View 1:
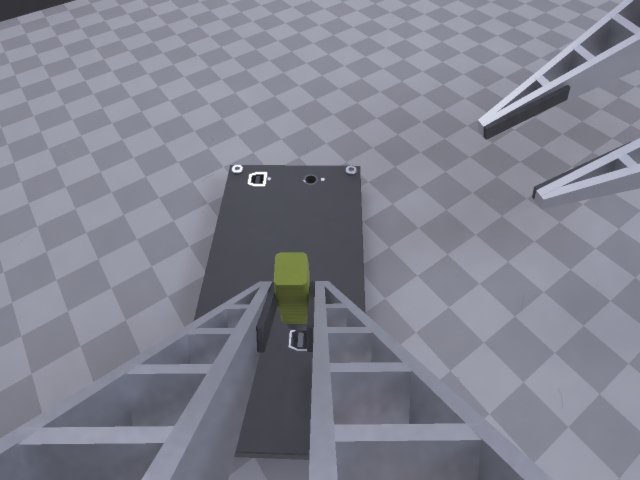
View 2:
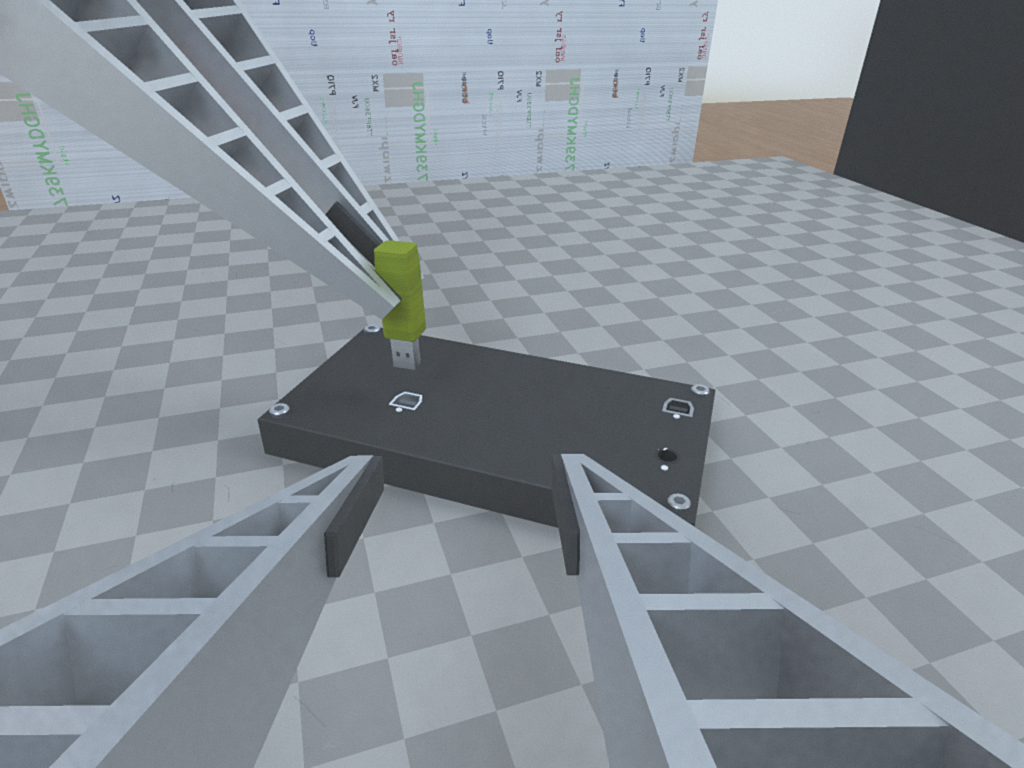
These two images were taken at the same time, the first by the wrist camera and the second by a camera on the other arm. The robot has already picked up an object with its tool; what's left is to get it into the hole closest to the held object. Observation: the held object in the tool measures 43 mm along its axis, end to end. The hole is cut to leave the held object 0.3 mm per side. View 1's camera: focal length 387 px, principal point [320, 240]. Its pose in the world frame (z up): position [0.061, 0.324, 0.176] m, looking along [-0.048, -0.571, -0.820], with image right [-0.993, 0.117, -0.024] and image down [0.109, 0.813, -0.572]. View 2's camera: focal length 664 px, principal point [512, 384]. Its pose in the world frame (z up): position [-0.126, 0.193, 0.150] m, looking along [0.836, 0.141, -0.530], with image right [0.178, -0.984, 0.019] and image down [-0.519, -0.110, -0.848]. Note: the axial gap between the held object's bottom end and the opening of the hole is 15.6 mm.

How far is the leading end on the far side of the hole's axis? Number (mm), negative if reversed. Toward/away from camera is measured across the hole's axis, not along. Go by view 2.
-0.6
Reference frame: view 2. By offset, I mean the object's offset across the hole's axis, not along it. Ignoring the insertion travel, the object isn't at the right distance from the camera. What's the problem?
It's too close to the camera.
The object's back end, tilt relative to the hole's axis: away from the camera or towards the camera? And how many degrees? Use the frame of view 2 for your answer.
0°
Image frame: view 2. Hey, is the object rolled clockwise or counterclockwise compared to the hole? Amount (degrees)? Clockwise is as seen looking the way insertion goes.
Counterclockwise, 2°
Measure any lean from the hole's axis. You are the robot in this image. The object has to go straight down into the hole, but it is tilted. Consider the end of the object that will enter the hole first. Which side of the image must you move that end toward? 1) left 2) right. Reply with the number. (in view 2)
1
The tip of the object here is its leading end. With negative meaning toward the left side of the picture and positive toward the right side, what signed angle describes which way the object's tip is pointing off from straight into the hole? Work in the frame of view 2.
+2°
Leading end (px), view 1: [297, 321]
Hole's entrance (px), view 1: [300, 339]
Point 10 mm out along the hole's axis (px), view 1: [298, 330]
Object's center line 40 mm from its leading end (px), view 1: [291, 272]
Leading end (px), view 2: [408, 363]
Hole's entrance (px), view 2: [407, 400]
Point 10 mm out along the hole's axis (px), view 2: [405, 376]
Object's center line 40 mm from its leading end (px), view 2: [396, 255]
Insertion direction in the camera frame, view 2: [-0.02, 0.85, 0.53]
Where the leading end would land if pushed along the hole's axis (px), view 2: [411, 401]
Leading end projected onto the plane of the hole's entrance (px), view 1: [300, 335]
